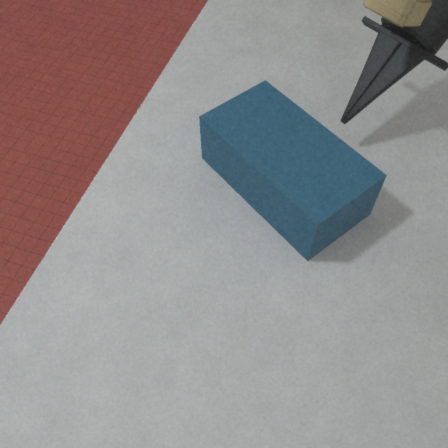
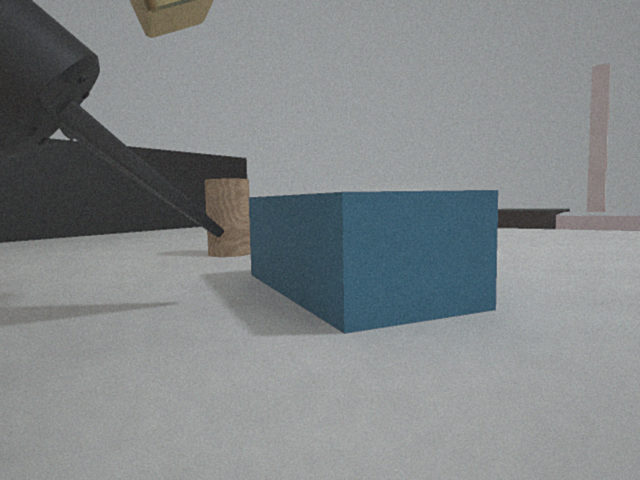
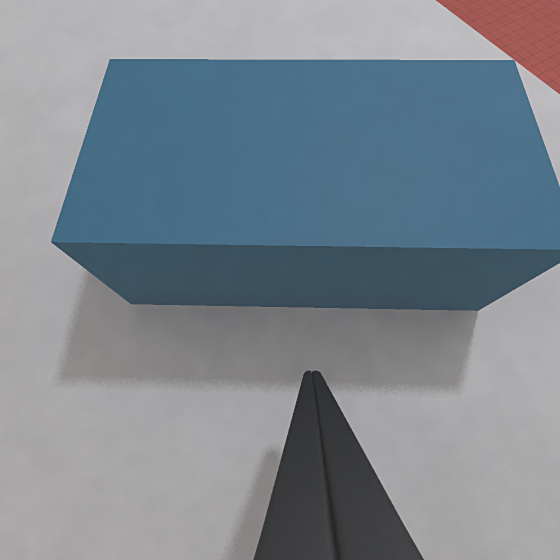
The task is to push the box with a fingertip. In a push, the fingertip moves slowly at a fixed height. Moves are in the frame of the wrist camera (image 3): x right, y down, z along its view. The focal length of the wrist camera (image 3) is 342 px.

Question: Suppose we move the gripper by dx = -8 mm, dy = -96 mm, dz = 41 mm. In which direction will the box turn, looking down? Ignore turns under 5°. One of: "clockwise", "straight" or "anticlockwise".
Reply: clockwise

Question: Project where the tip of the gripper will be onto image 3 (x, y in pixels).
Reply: [287, 149]

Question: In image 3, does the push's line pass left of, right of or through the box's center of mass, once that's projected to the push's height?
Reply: Left of it

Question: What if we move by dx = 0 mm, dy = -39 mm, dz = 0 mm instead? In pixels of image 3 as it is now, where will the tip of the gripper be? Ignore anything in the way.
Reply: [311, 267]
